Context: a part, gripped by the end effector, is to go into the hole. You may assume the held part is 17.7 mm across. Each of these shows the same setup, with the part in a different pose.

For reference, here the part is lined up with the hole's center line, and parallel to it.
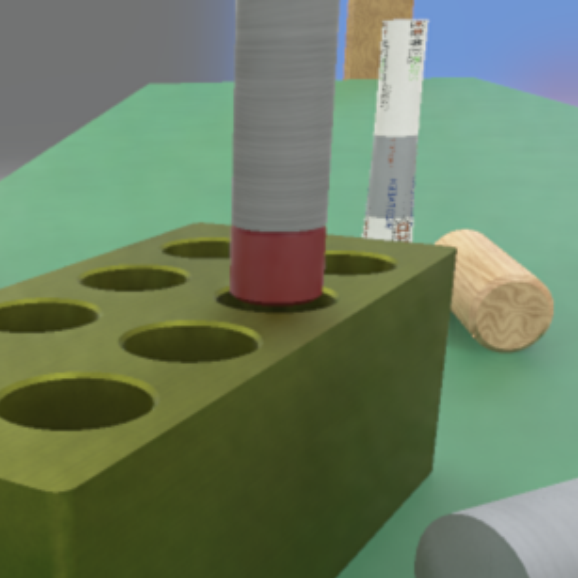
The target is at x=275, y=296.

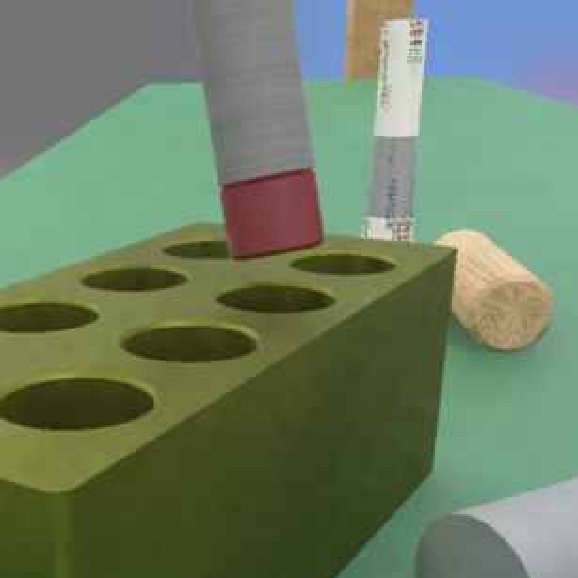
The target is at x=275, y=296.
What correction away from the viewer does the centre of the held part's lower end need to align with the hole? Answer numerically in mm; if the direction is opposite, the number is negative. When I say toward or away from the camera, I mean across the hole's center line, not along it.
3.2
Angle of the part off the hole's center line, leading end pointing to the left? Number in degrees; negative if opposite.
-11
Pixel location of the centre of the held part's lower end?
x=277, y=253

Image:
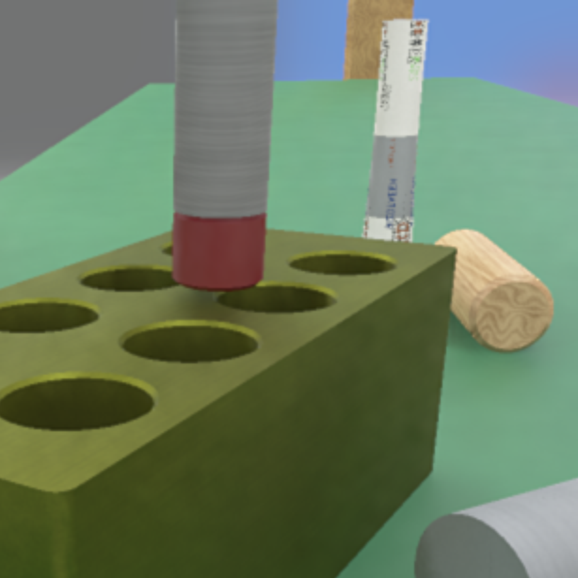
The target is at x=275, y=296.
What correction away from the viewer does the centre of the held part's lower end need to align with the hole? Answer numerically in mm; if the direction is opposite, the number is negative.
-1.3
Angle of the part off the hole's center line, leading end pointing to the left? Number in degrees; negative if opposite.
1
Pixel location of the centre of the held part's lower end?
x=217, y=281

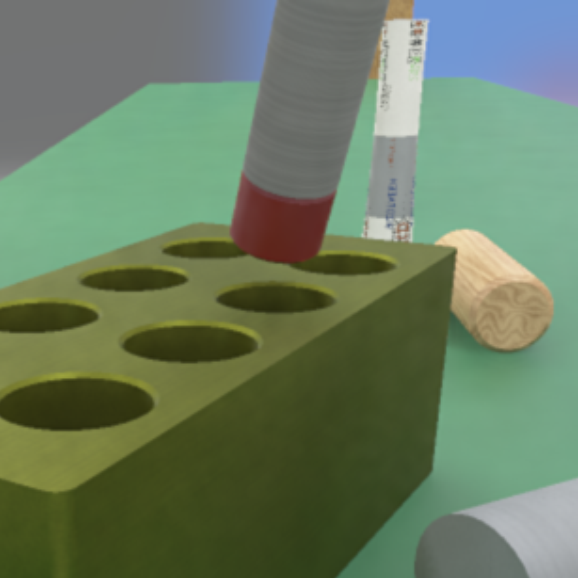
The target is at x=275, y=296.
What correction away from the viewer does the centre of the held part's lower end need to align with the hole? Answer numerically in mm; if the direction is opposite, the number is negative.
-2.9
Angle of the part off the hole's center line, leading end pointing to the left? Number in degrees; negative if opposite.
10
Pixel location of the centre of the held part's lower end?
x=274, y=242

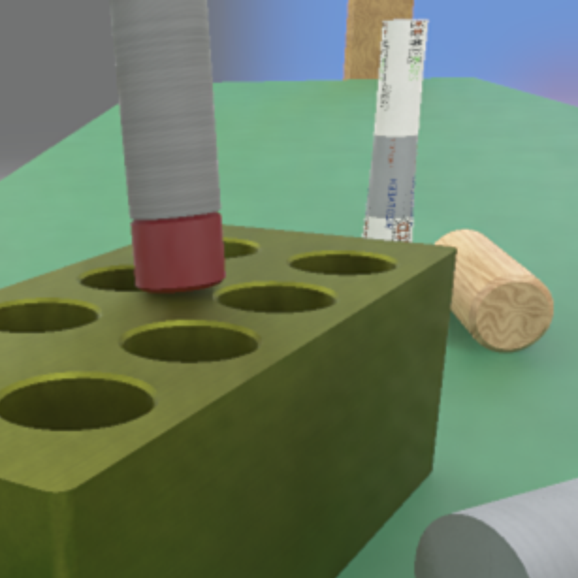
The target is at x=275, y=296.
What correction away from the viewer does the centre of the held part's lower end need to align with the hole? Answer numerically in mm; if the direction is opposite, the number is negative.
-3.0
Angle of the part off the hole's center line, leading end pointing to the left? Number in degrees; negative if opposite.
-5
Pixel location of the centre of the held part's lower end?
x=181, y=286

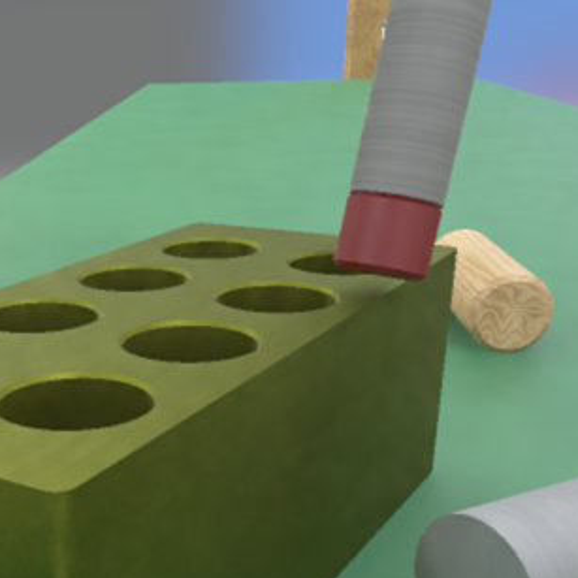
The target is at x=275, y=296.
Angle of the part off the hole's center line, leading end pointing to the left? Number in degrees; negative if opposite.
9
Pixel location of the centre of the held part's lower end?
x=378, y=273

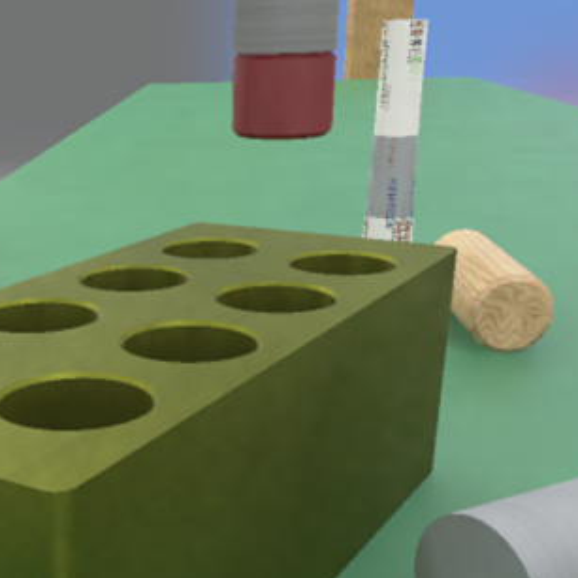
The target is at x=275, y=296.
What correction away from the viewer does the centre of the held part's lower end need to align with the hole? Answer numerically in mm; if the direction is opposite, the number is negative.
1.9
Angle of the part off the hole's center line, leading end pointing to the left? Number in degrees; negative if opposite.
0
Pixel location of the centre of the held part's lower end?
x=281, y=134

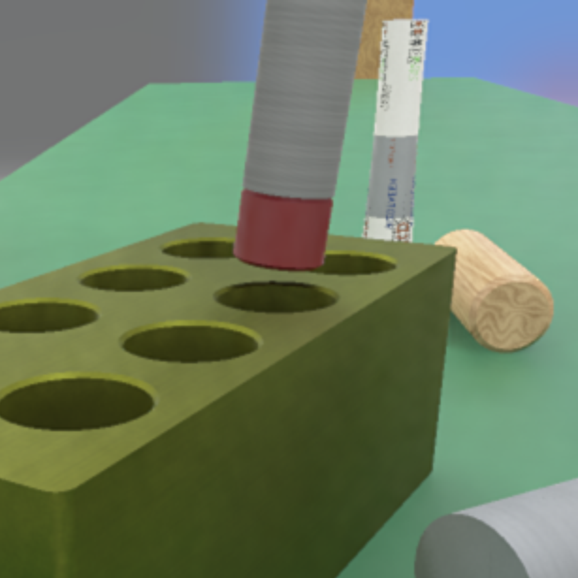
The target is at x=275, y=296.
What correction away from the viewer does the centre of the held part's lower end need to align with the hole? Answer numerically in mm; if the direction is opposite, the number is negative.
-7.8
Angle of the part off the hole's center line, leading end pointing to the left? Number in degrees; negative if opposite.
6
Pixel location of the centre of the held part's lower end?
x=277, y=262
